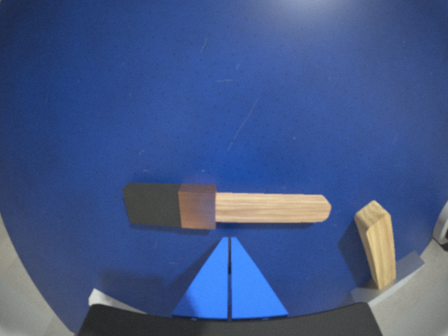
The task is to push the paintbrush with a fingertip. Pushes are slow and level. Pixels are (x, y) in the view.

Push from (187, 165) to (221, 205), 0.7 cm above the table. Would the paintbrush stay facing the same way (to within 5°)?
Yes.
